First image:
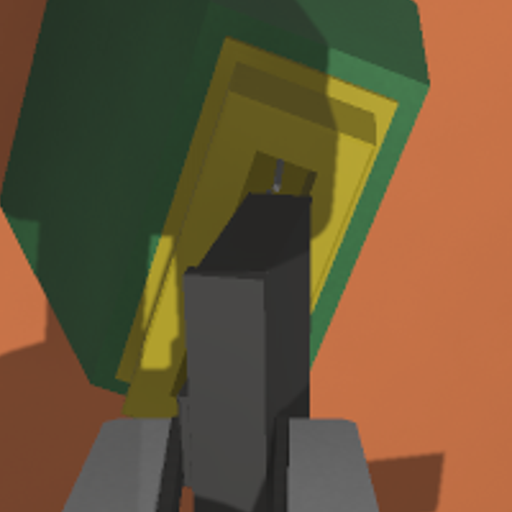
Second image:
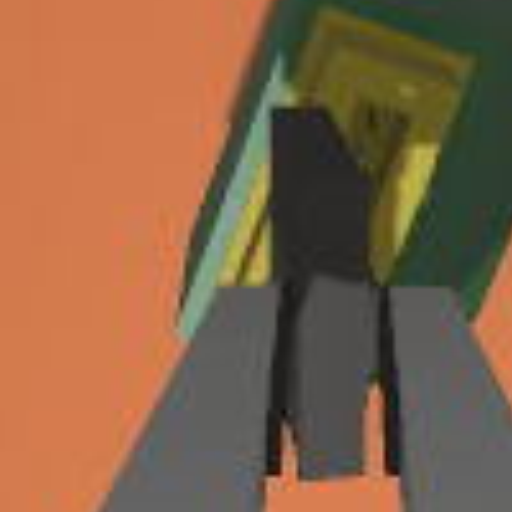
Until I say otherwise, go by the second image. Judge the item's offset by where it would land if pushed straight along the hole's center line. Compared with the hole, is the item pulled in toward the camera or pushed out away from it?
Pulled in
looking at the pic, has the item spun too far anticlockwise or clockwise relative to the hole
anticlockwise
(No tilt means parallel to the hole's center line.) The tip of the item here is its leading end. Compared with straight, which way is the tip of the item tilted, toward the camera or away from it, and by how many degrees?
Toward the camera, 3.9°
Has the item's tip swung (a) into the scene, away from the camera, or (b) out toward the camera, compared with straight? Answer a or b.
b
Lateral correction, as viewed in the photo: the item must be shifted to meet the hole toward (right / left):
Right
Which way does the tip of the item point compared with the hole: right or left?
Left
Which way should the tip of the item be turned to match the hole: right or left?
Right
